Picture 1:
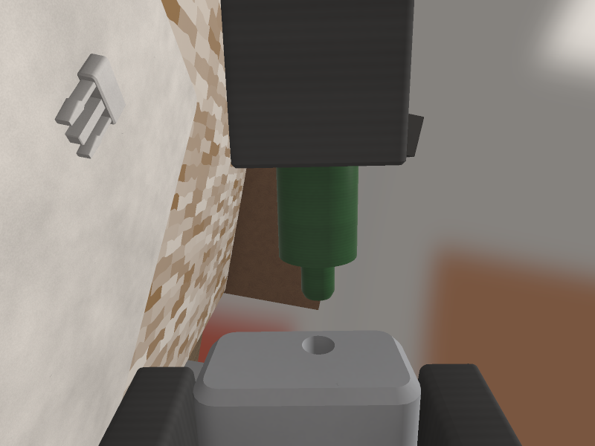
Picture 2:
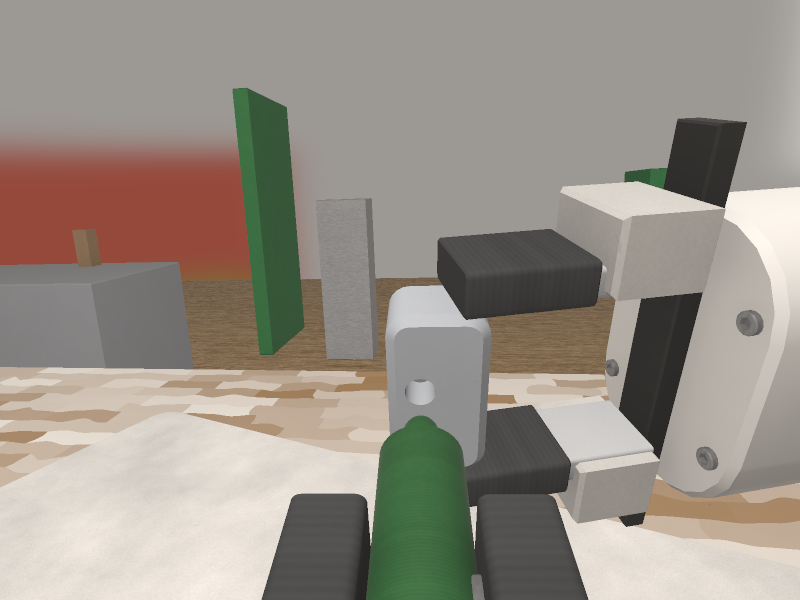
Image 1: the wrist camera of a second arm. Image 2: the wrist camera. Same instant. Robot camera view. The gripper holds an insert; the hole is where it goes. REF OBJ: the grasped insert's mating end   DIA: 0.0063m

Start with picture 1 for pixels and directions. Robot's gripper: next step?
It's lined up and straight, so slide it straight in.
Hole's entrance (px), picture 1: [318, 344]
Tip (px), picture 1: [318, 294]
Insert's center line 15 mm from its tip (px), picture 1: [317, 218]
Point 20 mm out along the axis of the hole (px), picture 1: [317, 248]
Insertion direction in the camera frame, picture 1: [0.02, 0.97, 0.24]
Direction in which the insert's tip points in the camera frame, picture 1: [0.02, 0.97, 0.24]
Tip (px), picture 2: [420, 426]
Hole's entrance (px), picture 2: [420, 392]
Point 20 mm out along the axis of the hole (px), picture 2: [421, 462]
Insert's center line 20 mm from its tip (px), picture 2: [422, 515]
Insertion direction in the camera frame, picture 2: [0.03, -0.42, 0.91]
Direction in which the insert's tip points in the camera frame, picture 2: [0.03, -0.42, 0.91]
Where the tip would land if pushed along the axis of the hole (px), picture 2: [420, 392]
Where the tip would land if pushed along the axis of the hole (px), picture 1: [318, 344]
